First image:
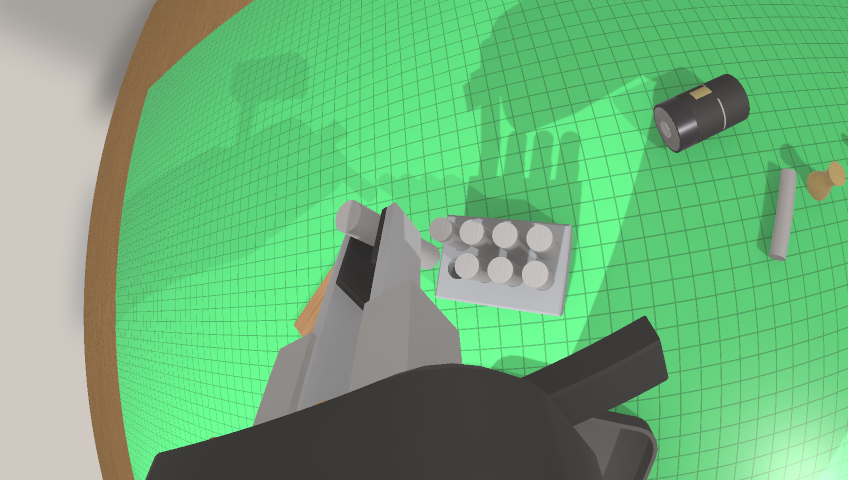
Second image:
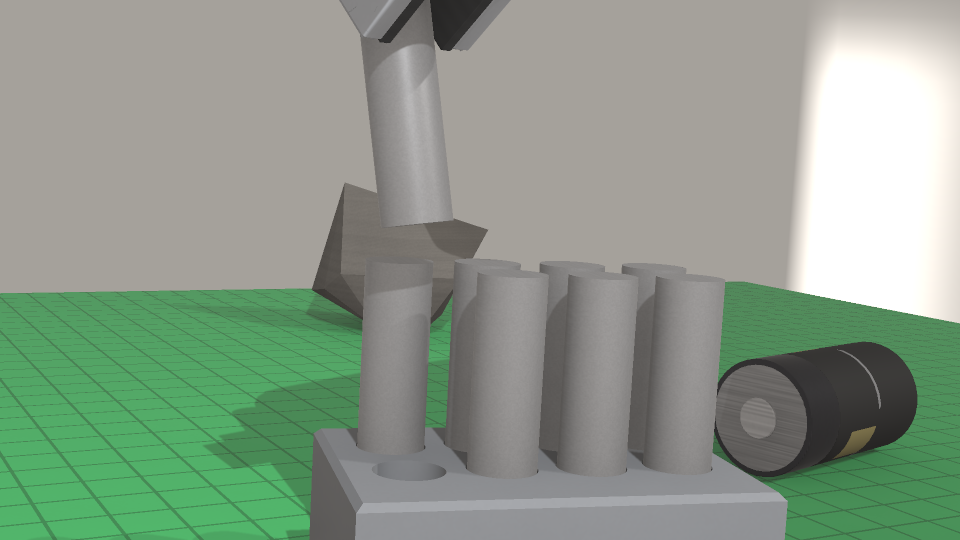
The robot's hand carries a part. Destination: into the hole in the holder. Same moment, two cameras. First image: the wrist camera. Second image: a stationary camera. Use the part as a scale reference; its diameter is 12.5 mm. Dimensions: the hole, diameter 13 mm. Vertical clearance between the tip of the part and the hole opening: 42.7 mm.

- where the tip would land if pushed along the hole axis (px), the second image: (405, 468)
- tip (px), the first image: (428, 256)
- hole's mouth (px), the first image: (458, 268)
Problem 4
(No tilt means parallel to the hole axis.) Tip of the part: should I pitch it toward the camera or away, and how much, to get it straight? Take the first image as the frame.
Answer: Away, 9°
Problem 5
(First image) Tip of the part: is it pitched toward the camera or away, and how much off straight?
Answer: Toward, 9°
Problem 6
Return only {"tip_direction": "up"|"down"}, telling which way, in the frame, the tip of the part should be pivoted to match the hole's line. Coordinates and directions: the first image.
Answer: {"tip_direction": "up"}
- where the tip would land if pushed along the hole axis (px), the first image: (457, 265)
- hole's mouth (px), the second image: (409, 470)
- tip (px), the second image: (417, 224)
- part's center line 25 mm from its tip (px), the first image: (399, 242)
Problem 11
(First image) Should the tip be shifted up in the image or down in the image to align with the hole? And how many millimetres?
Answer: 1 mm down
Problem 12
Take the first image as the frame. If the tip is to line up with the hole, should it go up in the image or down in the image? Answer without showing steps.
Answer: down
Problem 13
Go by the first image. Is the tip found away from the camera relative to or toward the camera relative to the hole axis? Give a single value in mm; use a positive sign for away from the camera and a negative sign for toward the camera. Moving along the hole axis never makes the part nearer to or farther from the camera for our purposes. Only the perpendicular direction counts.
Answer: 1
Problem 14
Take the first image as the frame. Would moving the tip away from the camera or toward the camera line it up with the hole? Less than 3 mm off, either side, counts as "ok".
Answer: ok
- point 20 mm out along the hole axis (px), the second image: (414, 356)
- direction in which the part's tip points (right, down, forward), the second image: [0.11, 0.99, 0.02]
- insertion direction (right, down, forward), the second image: [-0.05, 0.99, 0.10]
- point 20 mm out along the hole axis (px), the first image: (445, 264)
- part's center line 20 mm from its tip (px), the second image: (404, 107)
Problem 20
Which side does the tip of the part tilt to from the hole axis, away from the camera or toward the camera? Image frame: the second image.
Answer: toward
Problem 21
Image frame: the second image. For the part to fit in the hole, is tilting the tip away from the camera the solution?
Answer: Yes
